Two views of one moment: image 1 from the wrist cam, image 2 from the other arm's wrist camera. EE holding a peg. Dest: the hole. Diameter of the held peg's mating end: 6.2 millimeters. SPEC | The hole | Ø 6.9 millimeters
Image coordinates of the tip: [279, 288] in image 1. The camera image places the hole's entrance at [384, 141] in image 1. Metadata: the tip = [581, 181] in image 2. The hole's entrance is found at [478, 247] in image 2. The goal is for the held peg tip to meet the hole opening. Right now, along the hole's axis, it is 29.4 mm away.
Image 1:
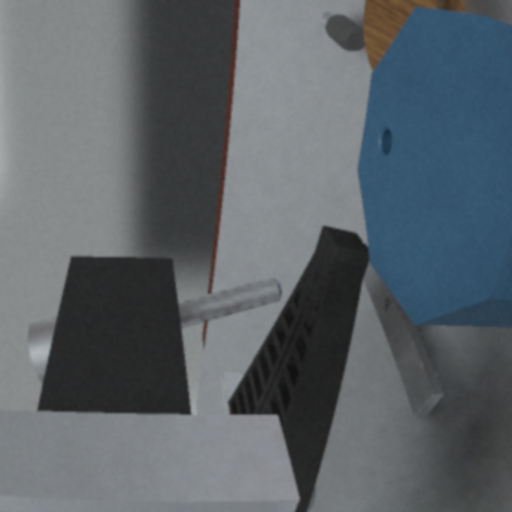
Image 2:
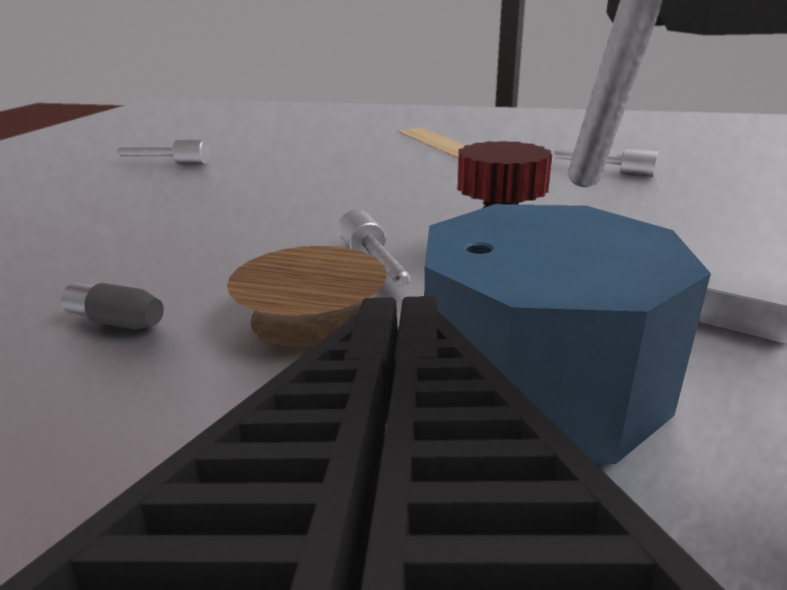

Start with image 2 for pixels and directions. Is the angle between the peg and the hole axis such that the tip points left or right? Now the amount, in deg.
8 deg left

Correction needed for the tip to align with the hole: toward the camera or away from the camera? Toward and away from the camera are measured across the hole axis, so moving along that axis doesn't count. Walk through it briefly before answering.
Image 2: tip at [581, 181], hole at [478, 247]
Image 1: tip at [279, 288], hole at [384, 141]
Let g be the gap along the axis, d the offset away from image 2's camera, and s the offset to the right in image 2
s ≈ 21.5 mm
In image 2 it looks 13.6 mm out along the axis: 0.92 g + 0.39 d - 0.03 s = 13.6
In image 1 it looks 38.4 mm across the axis (down is positive): -0.94 d + 0.34 s = 38.4
Solving: g = 29.5 mm, d = -33.1 mm
=> away

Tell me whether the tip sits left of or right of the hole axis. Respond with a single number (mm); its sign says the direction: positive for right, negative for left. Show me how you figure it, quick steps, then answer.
Tip at [581, 181], hole at [478, 247]
Gap along the axis ≈ 29.4 mm
Pushed straight in, it lands at [564, 313]
Its miss has a component of 89.5 px right
Scale that way ≈ 4.17 px/mm
Offset = 89.5 / 4.17 = 21.5 mm
=> 21.5

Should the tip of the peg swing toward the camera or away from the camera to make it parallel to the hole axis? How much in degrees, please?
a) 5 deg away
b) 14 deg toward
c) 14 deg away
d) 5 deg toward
b
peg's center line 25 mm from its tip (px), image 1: [182, 314]
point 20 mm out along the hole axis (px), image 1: [314, 133]
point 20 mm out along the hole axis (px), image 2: [482, 175]
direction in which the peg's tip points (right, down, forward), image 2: [-0.07, 0.73, 0.68]
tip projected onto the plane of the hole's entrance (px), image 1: [383, 291]
